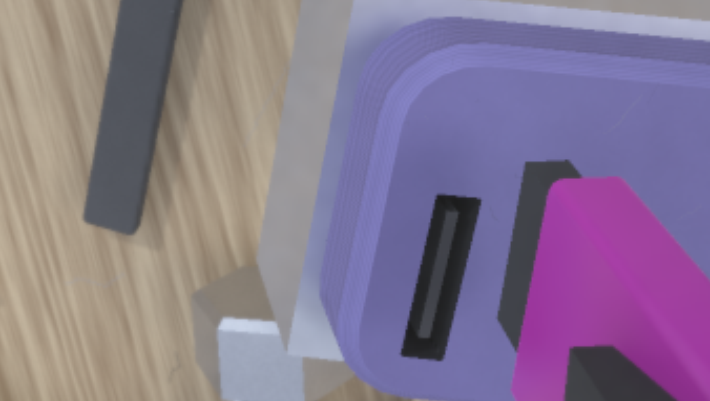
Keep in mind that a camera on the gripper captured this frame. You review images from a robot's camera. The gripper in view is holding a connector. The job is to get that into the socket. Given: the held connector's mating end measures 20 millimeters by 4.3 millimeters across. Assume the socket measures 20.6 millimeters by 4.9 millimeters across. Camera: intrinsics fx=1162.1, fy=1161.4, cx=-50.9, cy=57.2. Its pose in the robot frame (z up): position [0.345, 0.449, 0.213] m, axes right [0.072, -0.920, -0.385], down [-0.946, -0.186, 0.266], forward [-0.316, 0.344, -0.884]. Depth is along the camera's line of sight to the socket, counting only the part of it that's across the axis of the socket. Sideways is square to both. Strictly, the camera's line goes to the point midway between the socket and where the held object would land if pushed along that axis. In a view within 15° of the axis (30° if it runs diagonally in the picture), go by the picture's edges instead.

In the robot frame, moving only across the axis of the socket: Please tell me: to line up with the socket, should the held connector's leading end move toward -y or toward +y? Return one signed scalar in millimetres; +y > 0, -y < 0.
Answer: 5

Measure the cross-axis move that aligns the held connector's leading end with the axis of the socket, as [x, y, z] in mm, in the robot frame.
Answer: [-9.1, 5.1, 1.5]

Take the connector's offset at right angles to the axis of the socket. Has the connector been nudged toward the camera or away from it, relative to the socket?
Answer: Toward it

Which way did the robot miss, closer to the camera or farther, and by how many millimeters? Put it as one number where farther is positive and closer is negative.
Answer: -3 mm

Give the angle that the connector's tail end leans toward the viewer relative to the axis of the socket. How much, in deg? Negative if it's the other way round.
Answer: -10

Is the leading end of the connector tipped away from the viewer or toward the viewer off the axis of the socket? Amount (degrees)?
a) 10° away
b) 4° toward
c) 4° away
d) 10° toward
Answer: d

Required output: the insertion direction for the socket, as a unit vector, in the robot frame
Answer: [0.00, 0.29, -0.96]

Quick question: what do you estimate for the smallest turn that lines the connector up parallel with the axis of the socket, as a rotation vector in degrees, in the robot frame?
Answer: [-4, 9, 3]

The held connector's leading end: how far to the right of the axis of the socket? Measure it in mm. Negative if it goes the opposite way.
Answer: 10

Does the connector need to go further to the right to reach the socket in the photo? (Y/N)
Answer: N

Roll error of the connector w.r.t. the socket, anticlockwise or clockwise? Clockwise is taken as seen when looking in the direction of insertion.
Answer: Anticlockwise

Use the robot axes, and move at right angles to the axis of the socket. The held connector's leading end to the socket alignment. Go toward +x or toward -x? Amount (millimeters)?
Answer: -x, 9 mm

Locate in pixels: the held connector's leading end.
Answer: (530, 241)

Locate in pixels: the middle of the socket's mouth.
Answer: (440, 279)

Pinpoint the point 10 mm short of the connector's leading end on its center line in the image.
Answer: (572, 303)

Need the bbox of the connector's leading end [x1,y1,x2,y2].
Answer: [496, 158, 568, 317]

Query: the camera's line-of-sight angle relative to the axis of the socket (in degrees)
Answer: 33°

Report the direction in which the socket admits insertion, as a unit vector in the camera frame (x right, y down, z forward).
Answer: [0.10, -0.31, 0.95]

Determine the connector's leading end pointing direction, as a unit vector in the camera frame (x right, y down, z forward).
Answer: [0.04, -0.46, 0.89]

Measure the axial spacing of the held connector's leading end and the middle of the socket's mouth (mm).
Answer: 7 mm

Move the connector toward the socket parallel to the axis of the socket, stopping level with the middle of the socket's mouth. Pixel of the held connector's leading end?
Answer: (506, 211)
